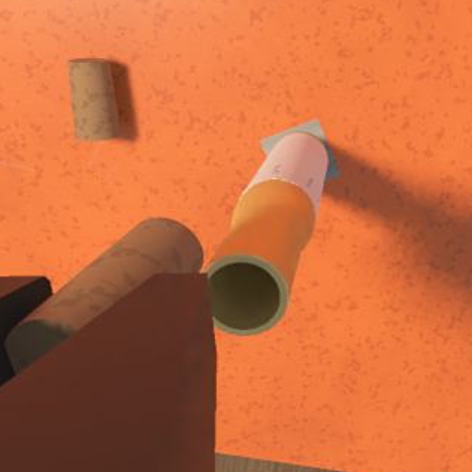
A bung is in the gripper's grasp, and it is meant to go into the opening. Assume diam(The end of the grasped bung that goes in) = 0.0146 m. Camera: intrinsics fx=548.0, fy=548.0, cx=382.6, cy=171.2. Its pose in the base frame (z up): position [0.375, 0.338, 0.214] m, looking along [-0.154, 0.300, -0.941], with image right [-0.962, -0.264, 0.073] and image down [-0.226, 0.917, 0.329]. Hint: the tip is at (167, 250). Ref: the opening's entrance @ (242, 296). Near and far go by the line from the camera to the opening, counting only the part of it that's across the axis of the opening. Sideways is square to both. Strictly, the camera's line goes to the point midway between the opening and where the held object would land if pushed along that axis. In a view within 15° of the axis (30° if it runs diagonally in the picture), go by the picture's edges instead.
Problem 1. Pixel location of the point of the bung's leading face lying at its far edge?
(153, 276)
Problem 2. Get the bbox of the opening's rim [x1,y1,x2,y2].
[204, 262, 280, 330]
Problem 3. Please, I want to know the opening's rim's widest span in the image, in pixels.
76 px
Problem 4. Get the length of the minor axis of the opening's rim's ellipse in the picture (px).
67 px
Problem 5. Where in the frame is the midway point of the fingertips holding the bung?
(111, 312)
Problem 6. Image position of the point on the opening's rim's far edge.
(224, 325)
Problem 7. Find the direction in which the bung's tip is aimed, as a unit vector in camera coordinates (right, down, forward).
[0.11, -0.40, 0.91]
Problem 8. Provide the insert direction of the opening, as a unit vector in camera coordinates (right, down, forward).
[-0.05, -0.26, 0.96]
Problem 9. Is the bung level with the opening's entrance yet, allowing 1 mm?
No
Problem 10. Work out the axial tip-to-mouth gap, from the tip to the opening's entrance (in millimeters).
10.2 mm
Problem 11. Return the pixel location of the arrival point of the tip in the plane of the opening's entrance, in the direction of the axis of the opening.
(185, 229)
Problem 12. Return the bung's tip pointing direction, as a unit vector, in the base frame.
[-0.16, -0.13, -0.98]
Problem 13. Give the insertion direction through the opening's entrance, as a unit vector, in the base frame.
[-0.05, 0.06, -1.00]
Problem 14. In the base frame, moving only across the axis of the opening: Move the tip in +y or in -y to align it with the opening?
+y
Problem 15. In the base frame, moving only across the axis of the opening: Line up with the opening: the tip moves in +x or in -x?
-x
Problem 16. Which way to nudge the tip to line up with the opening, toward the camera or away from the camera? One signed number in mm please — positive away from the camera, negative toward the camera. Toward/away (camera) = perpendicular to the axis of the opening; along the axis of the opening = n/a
7.0
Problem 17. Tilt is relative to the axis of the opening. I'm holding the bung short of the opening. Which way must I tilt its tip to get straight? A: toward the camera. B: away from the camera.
B
